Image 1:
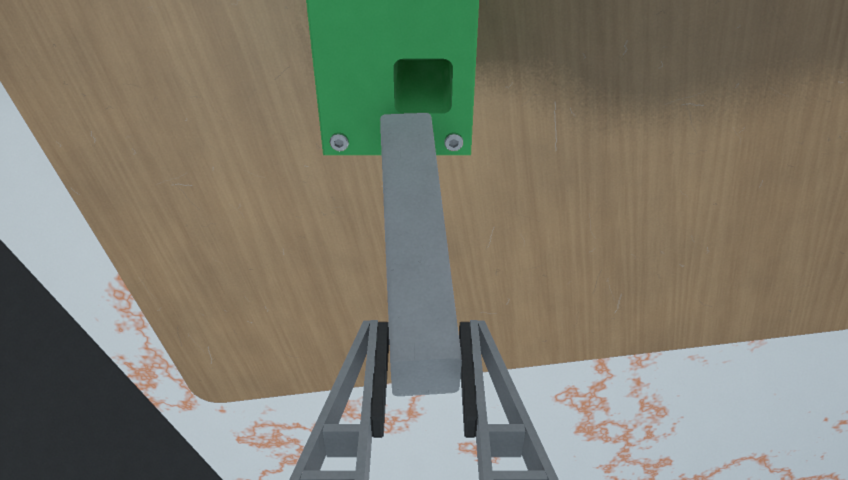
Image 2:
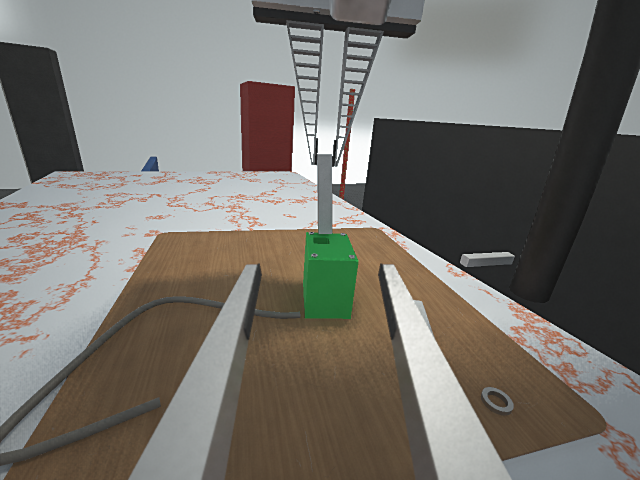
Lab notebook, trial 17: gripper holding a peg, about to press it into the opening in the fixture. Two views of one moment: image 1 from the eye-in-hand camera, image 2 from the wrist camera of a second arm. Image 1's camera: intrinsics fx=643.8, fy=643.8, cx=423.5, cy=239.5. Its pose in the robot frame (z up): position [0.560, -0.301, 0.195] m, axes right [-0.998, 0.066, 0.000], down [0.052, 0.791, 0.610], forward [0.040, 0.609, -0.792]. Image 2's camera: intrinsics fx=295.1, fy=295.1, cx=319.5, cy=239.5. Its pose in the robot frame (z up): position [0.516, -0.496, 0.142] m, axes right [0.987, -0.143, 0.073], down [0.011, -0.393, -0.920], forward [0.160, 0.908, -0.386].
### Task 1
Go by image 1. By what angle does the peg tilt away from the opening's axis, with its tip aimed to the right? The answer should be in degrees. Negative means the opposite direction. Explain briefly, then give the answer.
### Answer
Tip at (406, 133)
50 mm back along its center line: (417, 269)
If it were straight, that would be at (401, 240)
The difference has a component of 16.7 px to the right
At about 4.34 px/mm, that's 16.7 / 4.34 = 3.8 mm
Its tail end leans asin(3.8 / 50) = 4° that way, so its tip points to the left
=> -4

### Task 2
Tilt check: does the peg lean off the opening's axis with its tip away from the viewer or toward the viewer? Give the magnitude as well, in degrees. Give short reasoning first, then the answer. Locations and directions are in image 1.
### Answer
If it were straight, the peg would be seen about 28° from end-on
It's seen about 39° from end-on
Its tail end leans 39 - 28 = 11° away from the viewer, so its tip points toward the viewer
=> 11° toward

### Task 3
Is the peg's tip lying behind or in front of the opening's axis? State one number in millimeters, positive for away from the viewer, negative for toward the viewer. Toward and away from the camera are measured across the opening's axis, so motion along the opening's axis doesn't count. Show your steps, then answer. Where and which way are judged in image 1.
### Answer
Image 1: tip at (406, 133), opening at (423, 86)
Image 2: tip at (325, 232), opening at (321, 240)
Let g be the gap along the axis, d the offset away from image 1's camera, and s the offset to the right in image 1
s ≈ -4.5 mm
In image 1 it looks 13.1 mm out along the axis: 0.41 g + 0.91 d + 0.03 s = 13.1
In image 2 it looks 8.6 mm out along the axis: 0.92 g + 0.39 d - 0.03 s = 8.6
Solving: g = 3.8 mm, d = 12.9 mm
=> +12.9
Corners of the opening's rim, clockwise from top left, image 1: (393, 58), (453, 58), (451, 113), (394, 113)
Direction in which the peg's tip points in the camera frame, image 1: [-0.07, -0.75, 0.66]
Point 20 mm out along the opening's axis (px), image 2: (322, 221)
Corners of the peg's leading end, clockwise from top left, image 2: (317, 231), (331, 231), (332, 233), (318, 234)
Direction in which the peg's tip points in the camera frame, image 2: [0.01, 0.98, 0.21]
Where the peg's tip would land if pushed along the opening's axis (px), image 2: (324, 236)
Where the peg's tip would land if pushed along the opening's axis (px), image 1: (406, 127)
